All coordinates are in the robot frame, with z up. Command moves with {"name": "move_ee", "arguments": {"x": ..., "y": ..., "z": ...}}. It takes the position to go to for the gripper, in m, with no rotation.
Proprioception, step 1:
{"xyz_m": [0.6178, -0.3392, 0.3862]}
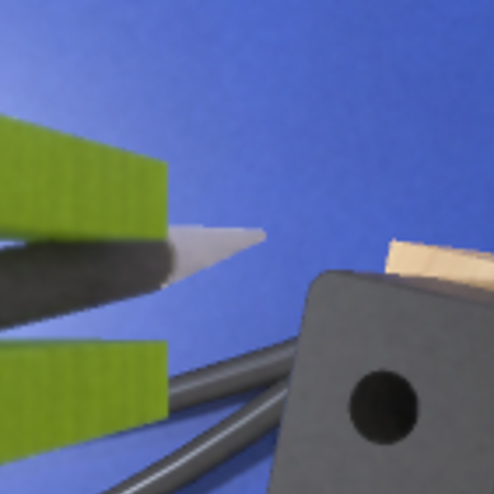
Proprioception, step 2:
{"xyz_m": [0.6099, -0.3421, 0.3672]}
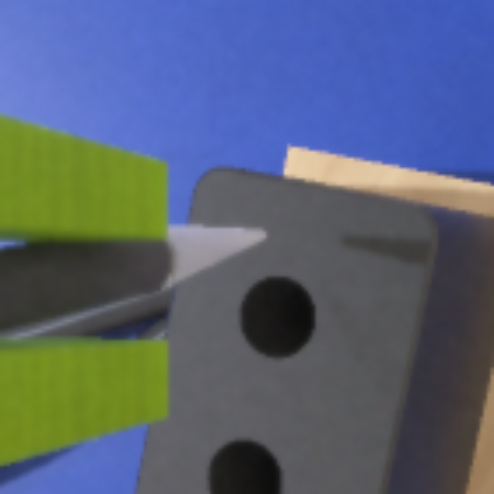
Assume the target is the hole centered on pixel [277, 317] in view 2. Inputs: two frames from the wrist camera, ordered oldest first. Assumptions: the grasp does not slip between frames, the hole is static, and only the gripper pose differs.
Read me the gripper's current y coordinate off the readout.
-0.3421
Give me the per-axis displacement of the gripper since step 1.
[-0.0079, -0.0029, -0.0190]
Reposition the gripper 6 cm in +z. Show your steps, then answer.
Now at [0.6099, -0.3421, 0.3672]
Move by [0.0000, 0.0000, 0.0600]
x: 0.6099 + 0.0000 = 0.6099
y: -0.3421 + 0.0000 = -0.3421
z: 0.3672 + 0.0600 = 0.4272
=> {"name": "move_ee", "arguments": {"x": 0.6099, "y": -0.3421, "z": 0.4272}}
